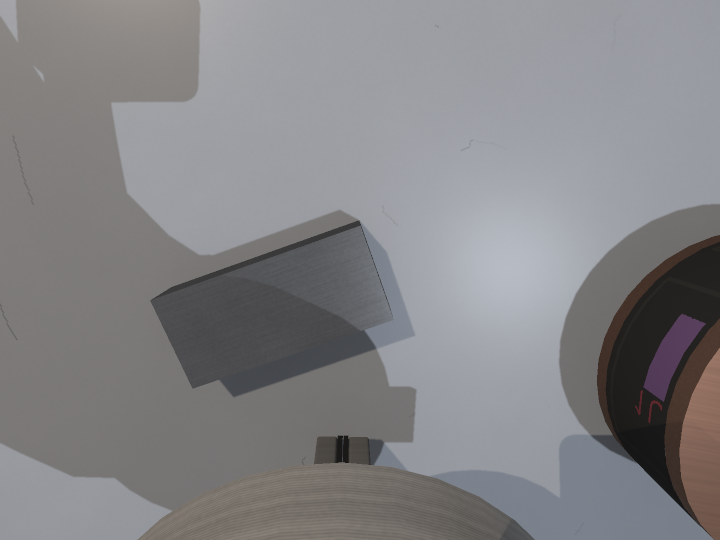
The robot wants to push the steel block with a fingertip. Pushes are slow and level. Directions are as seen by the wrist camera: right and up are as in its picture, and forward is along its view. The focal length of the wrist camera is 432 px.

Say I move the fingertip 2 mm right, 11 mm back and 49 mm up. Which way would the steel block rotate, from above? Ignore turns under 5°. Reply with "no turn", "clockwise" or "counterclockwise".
counterclockwise

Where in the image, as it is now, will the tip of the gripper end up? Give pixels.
(347, 295)

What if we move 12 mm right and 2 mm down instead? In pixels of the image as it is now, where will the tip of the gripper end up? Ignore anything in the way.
(382, 462)

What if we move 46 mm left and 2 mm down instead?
(193, 461)

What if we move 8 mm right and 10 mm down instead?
(369, 489)
